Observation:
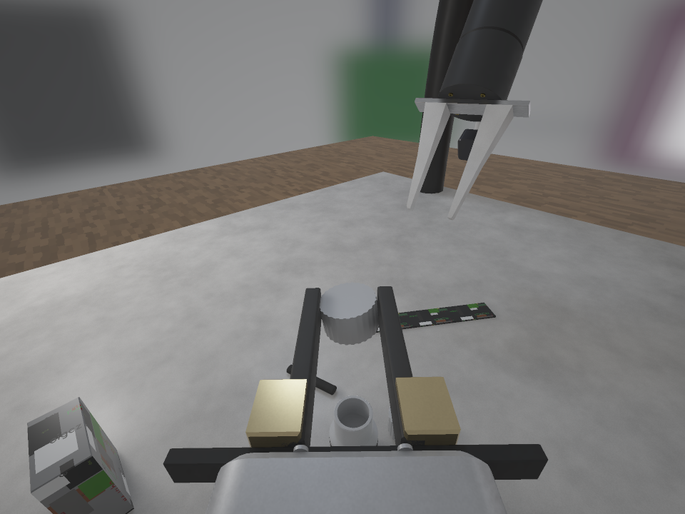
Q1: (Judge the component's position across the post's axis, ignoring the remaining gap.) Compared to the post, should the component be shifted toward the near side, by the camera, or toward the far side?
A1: Toward the near side, 7.1 mm.
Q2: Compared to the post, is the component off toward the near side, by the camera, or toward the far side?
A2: Toward the far side, 7.1 mm.
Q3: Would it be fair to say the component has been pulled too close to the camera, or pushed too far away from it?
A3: pushed
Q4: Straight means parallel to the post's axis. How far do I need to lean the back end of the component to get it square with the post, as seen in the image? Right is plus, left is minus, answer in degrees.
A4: 7°
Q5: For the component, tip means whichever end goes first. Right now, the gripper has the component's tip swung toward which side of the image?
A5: Right
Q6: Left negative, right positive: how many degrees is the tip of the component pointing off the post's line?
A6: 7°
